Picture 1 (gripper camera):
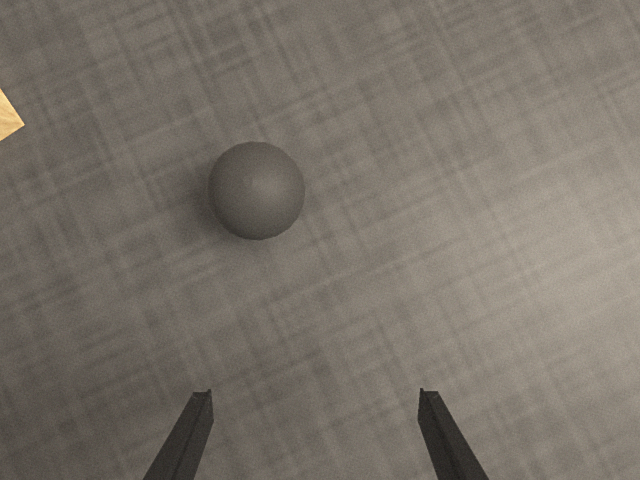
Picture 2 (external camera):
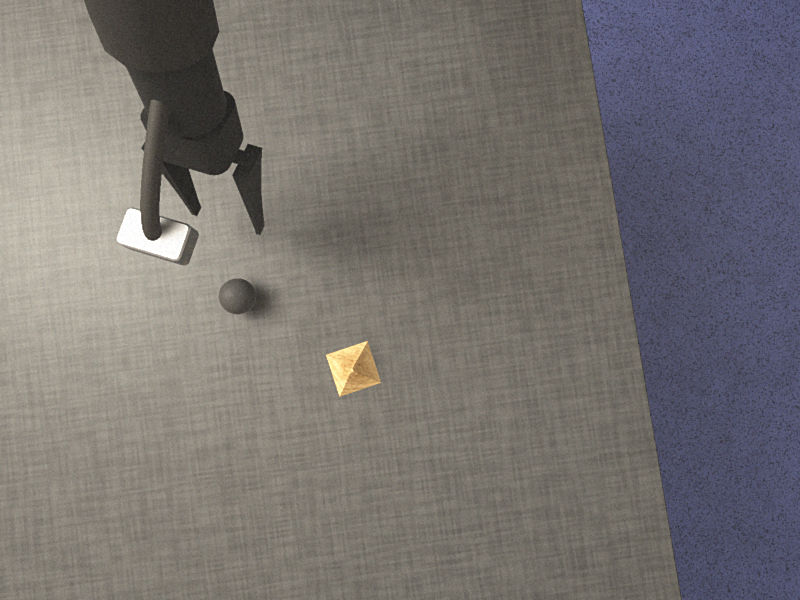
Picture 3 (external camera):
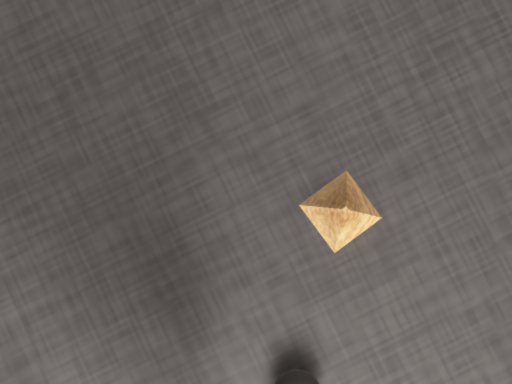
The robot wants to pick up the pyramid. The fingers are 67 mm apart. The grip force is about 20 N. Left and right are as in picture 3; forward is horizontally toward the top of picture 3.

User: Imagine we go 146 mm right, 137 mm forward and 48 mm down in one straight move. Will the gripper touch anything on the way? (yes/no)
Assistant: yes
